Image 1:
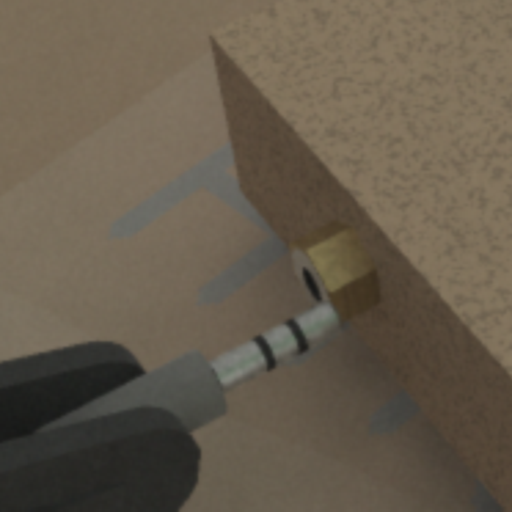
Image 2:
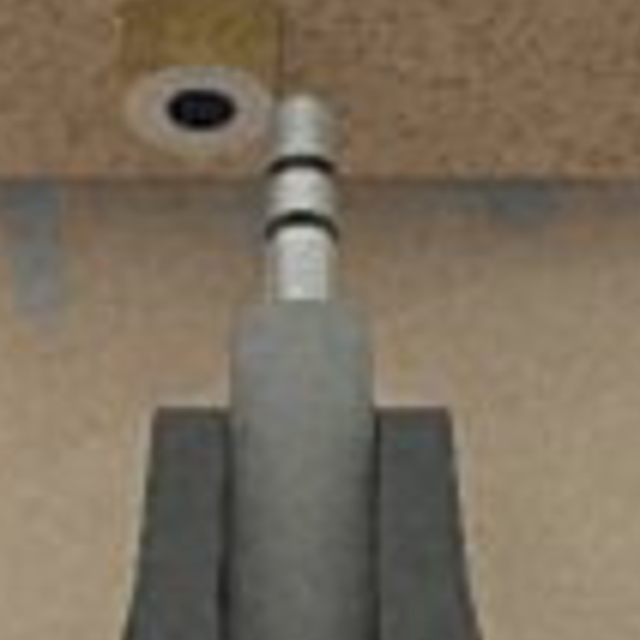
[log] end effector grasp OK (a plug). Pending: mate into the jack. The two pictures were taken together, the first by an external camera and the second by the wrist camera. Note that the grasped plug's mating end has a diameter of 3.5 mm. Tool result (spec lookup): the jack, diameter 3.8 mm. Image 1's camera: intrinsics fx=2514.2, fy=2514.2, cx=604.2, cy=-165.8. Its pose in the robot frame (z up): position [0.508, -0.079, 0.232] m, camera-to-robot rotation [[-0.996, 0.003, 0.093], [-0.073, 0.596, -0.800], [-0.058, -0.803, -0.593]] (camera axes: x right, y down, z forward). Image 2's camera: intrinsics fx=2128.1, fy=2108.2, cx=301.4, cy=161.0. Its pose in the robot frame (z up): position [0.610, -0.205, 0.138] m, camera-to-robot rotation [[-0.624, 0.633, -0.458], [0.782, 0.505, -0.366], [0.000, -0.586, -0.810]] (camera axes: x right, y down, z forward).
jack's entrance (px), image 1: (312, 284)
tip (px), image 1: (336, 314)
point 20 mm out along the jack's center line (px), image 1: (131, 377)
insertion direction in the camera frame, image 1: [0.82, -0.37, 0.43]
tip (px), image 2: (301, 108)
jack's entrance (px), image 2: (201, 109)
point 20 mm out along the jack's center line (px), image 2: (189, 444)
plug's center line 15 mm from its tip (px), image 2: (301, 353)
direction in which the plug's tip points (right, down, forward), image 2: [0.00, -0.81, 0.59]
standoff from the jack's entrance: 0 mm
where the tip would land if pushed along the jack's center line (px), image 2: (301, 106)
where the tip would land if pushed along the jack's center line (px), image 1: (338, 314)
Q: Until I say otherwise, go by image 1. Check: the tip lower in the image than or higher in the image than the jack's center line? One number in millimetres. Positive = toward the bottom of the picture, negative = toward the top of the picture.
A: 4
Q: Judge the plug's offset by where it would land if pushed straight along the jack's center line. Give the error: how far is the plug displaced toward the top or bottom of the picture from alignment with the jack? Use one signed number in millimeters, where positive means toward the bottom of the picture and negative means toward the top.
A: +4 mm
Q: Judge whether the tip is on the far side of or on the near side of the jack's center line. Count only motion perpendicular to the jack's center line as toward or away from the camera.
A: near side
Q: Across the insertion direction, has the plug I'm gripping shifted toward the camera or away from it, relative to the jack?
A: It has shifted toward the camera.
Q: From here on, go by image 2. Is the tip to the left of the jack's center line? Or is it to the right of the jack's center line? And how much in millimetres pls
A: 5 mm right
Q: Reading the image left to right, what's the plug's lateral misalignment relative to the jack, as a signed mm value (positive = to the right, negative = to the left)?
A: +5 mm
